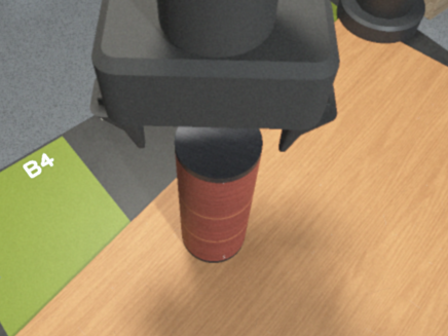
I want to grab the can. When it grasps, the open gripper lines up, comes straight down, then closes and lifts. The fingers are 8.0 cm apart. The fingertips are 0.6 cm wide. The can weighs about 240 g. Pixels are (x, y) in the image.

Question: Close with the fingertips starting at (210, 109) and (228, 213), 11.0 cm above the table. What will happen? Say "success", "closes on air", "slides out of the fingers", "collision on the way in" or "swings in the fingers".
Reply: success
